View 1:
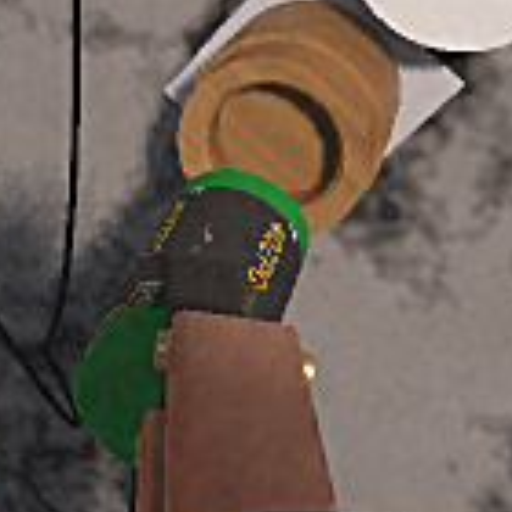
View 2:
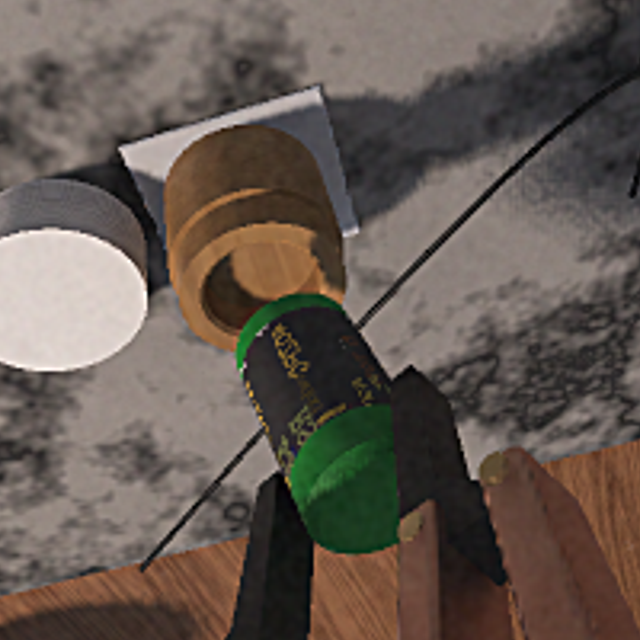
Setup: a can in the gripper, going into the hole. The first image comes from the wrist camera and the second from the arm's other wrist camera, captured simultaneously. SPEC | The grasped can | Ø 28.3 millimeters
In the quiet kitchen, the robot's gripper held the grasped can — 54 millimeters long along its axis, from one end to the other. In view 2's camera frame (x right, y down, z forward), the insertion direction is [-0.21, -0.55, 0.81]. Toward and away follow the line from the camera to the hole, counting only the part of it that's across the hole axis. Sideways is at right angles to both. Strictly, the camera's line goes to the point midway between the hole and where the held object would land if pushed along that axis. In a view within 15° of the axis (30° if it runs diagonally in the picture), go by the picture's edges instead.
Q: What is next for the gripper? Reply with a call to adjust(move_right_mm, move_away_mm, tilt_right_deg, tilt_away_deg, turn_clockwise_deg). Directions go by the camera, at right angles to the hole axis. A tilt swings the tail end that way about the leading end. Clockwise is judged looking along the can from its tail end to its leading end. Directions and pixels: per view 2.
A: adjust(-4.1, 4.4, -10, 6, 0)
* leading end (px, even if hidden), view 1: (243, 221)
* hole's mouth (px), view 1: (270, 150)
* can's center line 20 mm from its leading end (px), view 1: (213, 284)
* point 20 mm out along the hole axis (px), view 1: (248, 186)
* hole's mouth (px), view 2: (264, 291)
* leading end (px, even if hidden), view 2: (292, 339)
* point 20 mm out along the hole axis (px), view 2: (275, 345)
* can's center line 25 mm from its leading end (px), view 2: (327, 405)
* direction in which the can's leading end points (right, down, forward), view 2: [-0.36, -0.42, 0.83]
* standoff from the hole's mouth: 24.1 mm
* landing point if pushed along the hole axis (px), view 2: (277, 275)
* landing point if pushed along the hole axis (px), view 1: (270, 175)
